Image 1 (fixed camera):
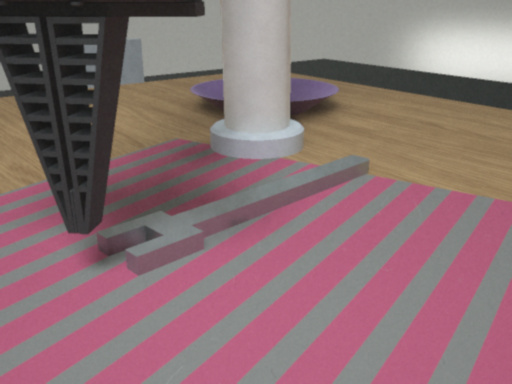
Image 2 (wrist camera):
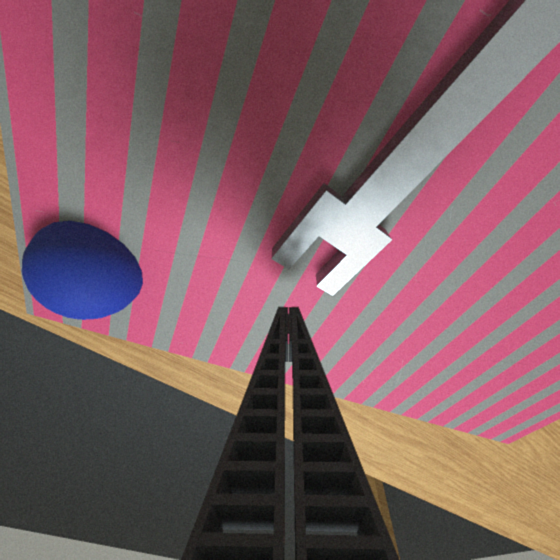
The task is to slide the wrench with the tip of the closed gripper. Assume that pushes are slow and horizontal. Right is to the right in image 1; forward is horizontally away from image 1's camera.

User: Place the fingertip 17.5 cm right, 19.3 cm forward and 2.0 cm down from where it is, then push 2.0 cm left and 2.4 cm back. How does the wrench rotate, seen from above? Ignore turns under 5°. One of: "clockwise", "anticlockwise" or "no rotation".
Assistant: no rotation
